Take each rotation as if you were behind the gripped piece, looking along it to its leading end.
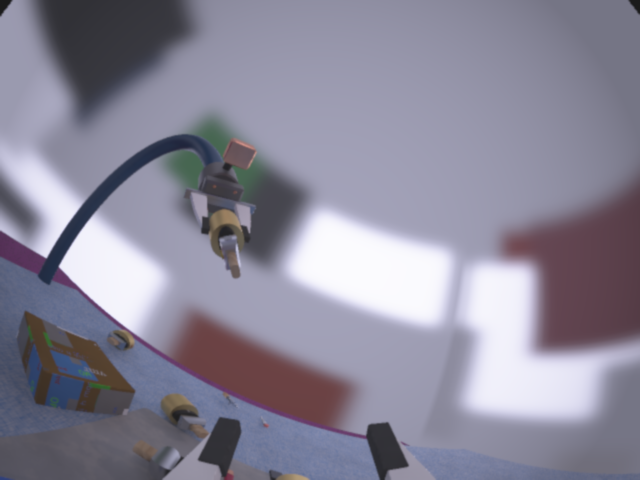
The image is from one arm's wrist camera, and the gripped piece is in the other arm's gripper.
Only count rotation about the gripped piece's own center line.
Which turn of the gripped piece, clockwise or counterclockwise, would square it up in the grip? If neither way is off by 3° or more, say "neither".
counterclockwise
